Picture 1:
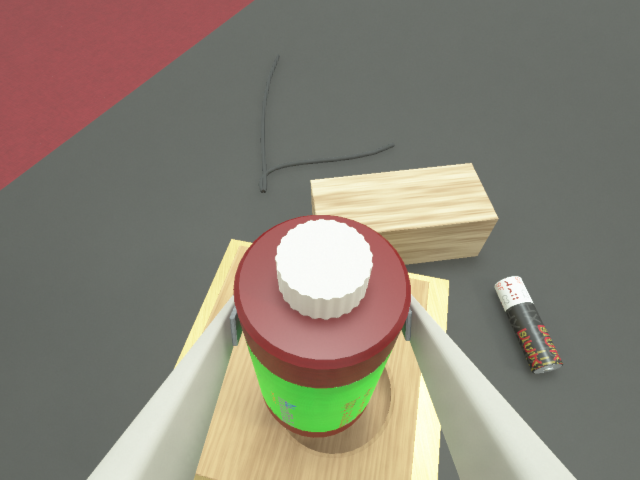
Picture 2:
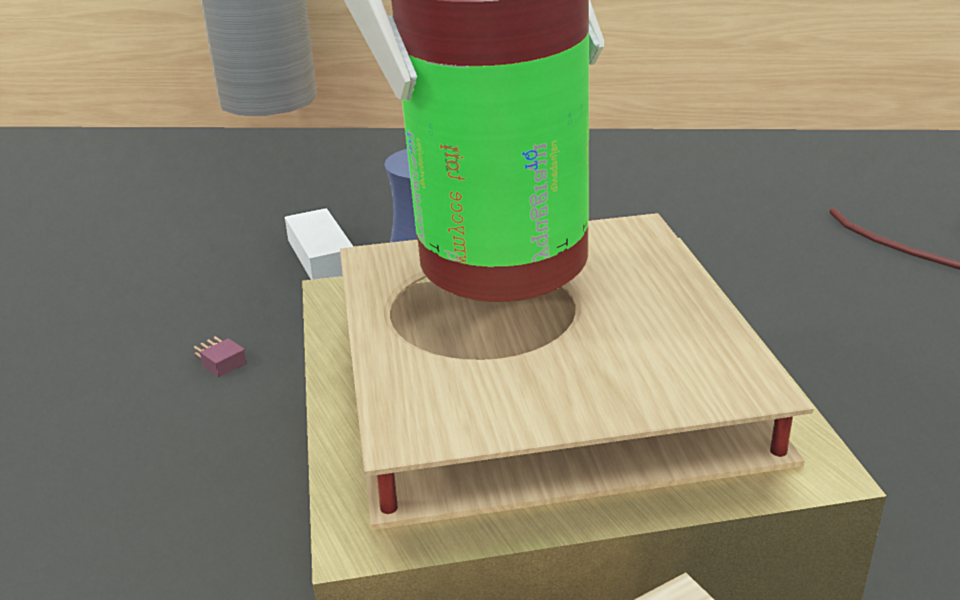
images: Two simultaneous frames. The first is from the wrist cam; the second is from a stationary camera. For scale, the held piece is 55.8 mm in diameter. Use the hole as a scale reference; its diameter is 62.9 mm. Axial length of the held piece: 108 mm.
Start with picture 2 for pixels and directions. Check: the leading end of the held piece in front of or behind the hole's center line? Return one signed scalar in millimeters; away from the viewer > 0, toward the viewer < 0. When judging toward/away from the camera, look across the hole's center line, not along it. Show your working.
Picture 2: leading end at [503, 258], hole at [482, 305]
Picture 1: leading end at [316, 377], hole at [332, 387]
Let g be the gap along the axis, d the offset away from picture 2's camera, and s the offset to the right in picture 2
s ≈ 7.6 mm
In picture 2 it looks 15.1 mm out along the axis: 0.86 g + 0.51 d - 0.01 s = 15.1
In picture 1 it looks 4.3 mm out along the axis: 0.25 g - 0.91 d + 0.34 s = 4.3
Solving: g = 16.1 mm, d = 2.5 mm
Answer: 2.5
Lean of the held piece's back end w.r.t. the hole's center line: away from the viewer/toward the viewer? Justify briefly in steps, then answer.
If it were straight, the held piece would be seen about 62° from end-on
It's seen about 59° from end-on
Its back end leans 62 - 59 = 3° toward the viewer, so its leading end points away from the viewer
Answer: toward
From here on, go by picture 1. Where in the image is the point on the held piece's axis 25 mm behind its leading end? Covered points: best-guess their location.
[317, 360]
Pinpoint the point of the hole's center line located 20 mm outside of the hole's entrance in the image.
[332, 376]
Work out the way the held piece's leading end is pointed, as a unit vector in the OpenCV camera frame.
[-0.03, 0.60, 0.80]
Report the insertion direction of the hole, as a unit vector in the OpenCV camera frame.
[0.02, 0.57, 0.82]
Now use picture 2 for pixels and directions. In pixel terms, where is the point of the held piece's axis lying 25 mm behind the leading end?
[500, 191]
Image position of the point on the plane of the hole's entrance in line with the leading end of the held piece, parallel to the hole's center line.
[504, 300]
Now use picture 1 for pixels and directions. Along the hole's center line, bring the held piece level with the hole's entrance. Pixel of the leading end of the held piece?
[317, 386]
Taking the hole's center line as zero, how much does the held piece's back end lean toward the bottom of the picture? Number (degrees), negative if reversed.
-2
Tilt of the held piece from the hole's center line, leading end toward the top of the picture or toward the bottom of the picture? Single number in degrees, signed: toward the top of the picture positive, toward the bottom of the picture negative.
-2
